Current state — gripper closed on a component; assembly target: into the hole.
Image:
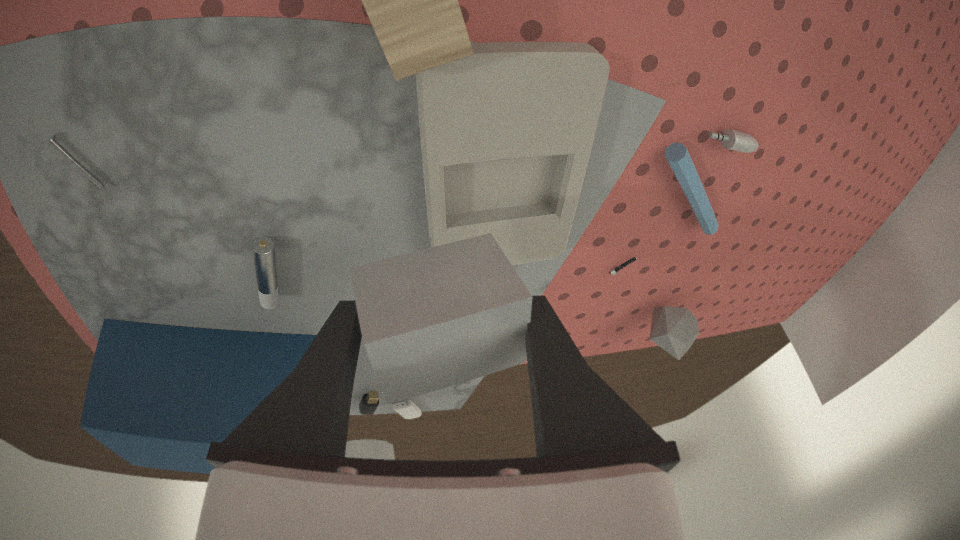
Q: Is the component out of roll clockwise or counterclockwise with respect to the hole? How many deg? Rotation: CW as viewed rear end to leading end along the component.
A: 0°
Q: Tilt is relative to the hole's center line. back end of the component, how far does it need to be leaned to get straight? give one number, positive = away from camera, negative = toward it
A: +10°
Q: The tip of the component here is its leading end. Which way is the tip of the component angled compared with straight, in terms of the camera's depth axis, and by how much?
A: Away from the camera, 10°
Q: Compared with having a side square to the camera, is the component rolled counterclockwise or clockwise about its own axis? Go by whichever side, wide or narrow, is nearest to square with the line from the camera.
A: Clockwise
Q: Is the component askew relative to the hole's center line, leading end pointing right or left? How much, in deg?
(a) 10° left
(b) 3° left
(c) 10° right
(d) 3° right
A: a
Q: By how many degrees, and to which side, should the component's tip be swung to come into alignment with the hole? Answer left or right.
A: 10 degrees, right
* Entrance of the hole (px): (506, 195)
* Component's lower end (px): (426, 284)
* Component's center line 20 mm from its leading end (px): (443, 325)
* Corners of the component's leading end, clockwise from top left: (349, 268), (490, 233), (491, 298), (370, 331)
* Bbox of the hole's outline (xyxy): [444, 157, 569, 231]
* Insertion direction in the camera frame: [-0.21, -0.77, 0.60]
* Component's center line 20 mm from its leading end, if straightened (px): (435, 334)
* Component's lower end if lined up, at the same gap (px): (532, 264)
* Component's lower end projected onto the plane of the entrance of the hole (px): (415, 210)
